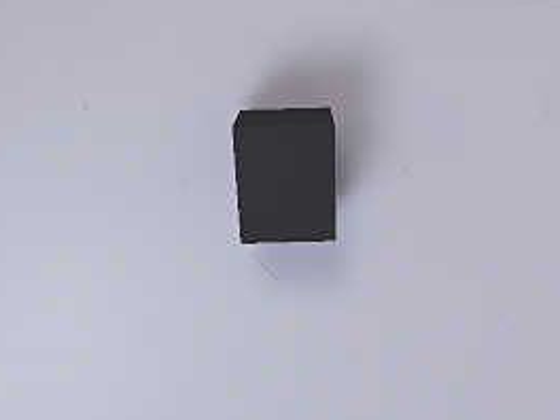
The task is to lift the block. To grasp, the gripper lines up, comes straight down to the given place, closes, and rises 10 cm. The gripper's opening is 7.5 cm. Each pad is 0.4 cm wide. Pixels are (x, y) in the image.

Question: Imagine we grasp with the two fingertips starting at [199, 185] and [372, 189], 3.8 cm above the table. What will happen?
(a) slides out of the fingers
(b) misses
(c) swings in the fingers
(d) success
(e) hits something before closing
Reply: d
